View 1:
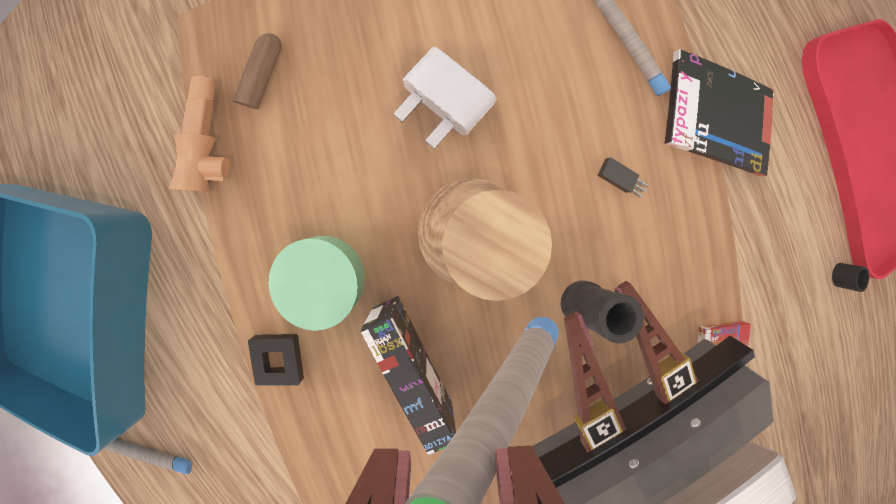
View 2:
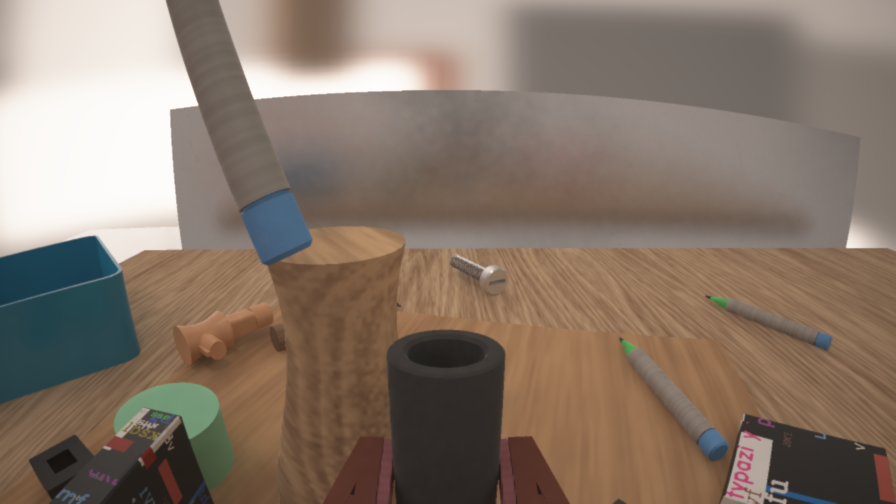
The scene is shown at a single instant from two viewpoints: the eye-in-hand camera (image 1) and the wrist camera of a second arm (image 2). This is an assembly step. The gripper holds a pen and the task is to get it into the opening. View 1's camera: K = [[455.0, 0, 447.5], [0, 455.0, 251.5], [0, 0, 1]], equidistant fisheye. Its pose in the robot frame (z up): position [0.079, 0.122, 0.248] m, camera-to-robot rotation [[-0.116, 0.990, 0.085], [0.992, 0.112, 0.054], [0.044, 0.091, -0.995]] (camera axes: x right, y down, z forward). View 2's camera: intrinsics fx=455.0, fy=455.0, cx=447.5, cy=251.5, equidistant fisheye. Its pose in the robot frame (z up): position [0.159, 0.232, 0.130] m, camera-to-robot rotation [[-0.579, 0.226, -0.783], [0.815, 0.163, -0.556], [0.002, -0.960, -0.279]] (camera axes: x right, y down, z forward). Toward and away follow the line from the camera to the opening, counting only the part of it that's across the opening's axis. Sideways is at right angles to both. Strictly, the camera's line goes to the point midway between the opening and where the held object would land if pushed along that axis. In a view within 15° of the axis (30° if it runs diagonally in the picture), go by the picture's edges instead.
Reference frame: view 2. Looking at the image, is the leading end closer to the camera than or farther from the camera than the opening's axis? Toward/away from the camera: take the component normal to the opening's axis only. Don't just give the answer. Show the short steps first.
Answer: View 2: leading end at (289, 256), opening at (445, 349)
View 1: leading end at (543, 331), opening at (621, 319)
Let g be the gap along the axis, d the offset away from view 2's camera, and s the offset to the right in view 2
s ≈ -25.4 mm
In view 2 it looks 16.4 mm out along the axis: 0.92 g + 0.38 d + 0.08 s = 16.4
In view 1 it looks -22.4 mm out along the axis: 0.4 g - 0.82 d + 0.42 s = -22.4
Solving: g = 11.8 mm, d = 20.0 mm
Answer: farther

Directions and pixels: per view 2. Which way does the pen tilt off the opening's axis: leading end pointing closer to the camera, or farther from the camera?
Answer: closer

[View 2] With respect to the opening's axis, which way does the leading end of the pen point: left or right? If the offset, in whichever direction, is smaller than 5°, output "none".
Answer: right
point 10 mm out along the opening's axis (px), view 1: (632, 323)
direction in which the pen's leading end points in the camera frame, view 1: [0.37, -0.17, 0.91]
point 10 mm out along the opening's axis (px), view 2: (445, 286)
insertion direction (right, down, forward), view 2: [0.00, 0.98, 0.19]
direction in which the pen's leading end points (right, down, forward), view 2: [0.40, 0.91, 0.14]
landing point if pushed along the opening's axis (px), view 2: (294, 315)
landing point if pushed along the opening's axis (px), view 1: (536, 325)
